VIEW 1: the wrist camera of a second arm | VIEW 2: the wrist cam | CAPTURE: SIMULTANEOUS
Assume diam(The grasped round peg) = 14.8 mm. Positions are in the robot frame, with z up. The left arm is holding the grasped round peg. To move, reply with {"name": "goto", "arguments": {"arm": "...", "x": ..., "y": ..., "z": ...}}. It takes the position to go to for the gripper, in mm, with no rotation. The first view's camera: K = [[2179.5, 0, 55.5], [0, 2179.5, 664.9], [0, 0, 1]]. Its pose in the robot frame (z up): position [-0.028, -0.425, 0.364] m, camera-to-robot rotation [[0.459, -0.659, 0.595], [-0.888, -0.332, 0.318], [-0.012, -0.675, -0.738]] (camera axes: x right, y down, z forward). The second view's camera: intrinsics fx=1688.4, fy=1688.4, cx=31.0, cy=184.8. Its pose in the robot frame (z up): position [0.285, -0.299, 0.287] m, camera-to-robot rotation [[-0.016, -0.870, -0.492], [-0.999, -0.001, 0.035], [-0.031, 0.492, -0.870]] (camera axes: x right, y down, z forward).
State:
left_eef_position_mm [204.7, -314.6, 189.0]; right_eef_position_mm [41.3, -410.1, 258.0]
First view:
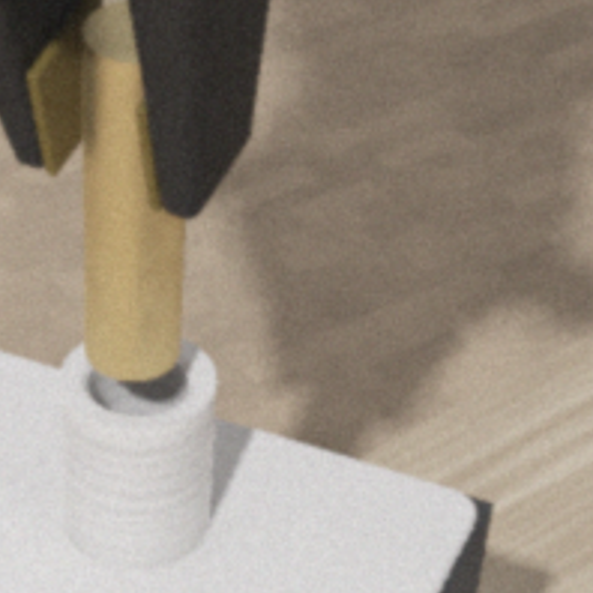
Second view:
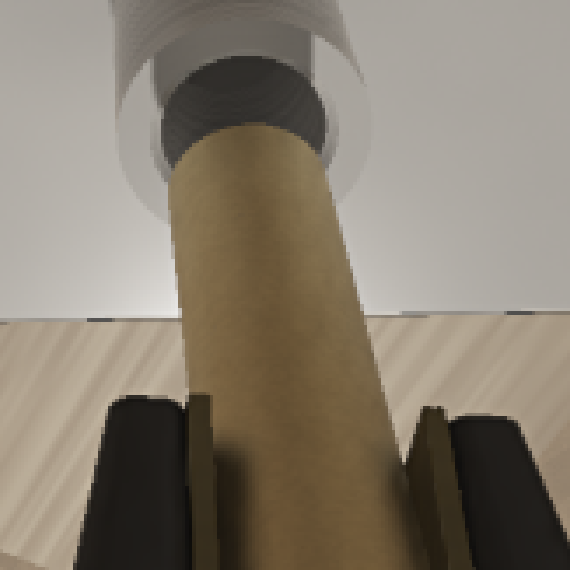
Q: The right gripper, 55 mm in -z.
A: {"name": "goto", "arguments": {"arm": "right", "x": 41.3, "y": -410.1, "z": 203.0}}
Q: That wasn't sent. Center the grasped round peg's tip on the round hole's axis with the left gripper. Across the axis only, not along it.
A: {"name": "goto", "arguments": {"arm": "left", "x": 206.8, "y": -314.7, "z": 189.0}}
